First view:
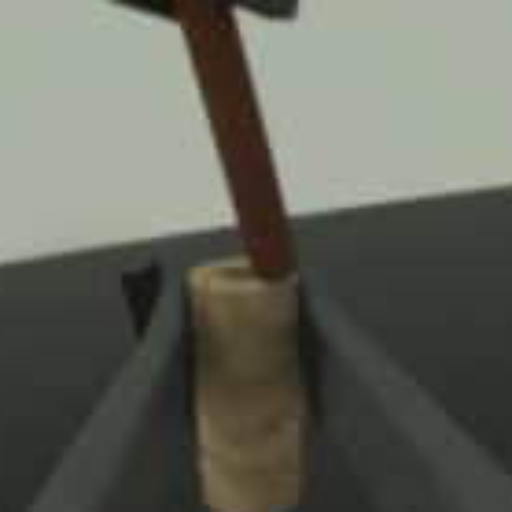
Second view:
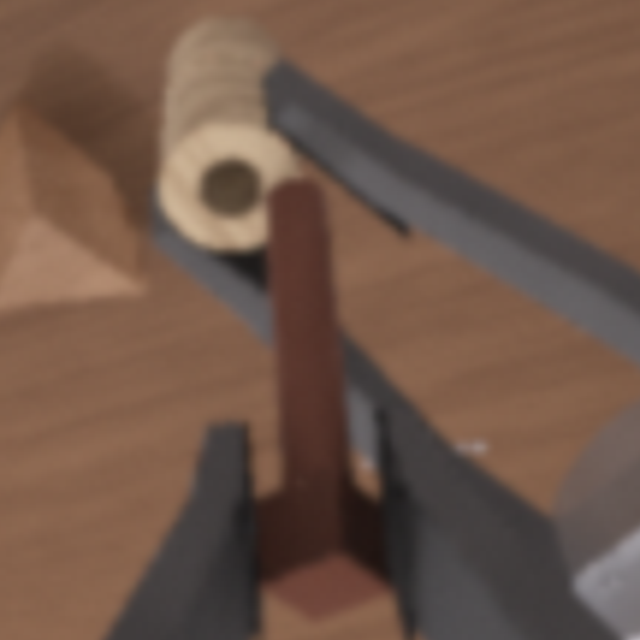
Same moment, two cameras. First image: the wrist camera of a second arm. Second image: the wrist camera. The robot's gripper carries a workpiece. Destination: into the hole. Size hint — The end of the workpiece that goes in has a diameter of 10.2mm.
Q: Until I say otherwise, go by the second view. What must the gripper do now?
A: Swing the workpiece's rear end 18° nearer to the camera, pivoting on its leading end. Shift the workpiece 10 mm to the left and 1 mm nearer to the camera. Then slide it straight in.
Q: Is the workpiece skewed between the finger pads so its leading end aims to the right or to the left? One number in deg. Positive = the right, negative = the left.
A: +1
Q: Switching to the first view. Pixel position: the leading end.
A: (277, 274)
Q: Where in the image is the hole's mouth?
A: (242, 272)
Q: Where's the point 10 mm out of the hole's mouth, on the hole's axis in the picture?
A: (240, 227)
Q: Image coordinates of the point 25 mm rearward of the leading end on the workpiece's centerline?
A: (247, 164)
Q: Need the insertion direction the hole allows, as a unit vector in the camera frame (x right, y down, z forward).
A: [0.05, 0.94, 0.34]
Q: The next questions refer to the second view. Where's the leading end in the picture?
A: (295, 193)
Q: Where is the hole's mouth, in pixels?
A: (231, 188)
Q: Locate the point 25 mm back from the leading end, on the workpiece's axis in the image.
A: (304, 306)
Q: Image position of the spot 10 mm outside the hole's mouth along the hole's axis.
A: (232, 216)
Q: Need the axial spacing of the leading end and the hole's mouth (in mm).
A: 2 mm
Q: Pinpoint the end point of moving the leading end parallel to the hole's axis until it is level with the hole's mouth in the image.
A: (294, 189)
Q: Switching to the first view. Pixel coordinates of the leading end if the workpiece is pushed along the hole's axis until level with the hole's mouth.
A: (277, 281)
